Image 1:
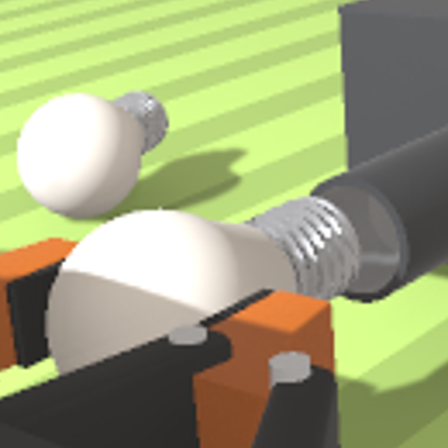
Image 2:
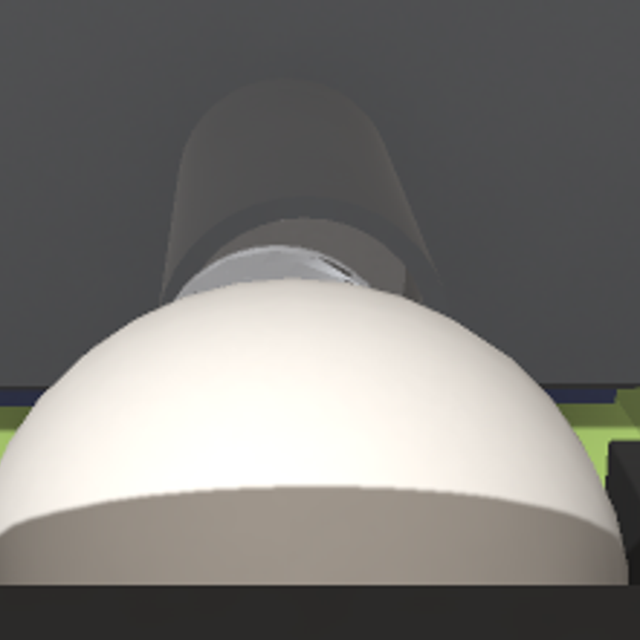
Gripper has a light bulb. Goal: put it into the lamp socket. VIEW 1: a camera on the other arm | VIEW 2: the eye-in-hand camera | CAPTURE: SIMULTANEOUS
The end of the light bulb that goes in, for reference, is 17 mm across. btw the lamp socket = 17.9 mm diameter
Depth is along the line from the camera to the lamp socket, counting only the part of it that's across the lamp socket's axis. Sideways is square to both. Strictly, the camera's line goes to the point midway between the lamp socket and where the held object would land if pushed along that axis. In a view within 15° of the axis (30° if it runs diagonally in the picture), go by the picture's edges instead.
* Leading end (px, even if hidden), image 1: (319, 245)
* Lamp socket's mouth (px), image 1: (352, 240)
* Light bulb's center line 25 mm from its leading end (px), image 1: (214, 296)
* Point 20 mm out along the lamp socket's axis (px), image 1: (274, 279)
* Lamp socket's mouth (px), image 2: (303, 338)
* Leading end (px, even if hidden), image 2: (276, 357)
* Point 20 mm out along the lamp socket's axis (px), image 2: (316, 442)
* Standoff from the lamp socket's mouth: 6.0 mm
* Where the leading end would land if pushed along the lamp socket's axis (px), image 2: (274, 330)
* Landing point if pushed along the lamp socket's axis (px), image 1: (342, 234)

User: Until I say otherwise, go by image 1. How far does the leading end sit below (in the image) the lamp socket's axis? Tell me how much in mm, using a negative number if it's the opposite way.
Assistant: -1.6

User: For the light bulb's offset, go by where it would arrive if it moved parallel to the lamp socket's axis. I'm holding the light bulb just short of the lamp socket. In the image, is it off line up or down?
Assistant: up

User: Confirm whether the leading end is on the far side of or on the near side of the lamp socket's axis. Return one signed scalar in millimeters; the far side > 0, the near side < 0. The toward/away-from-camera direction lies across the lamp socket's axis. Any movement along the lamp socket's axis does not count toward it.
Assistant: +1.5

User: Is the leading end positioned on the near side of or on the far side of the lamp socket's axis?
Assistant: Far side

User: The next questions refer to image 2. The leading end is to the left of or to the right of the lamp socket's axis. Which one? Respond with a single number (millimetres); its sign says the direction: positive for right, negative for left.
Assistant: -2.0

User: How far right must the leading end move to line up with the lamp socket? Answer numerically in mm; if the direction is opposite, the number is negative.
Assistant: +2.0
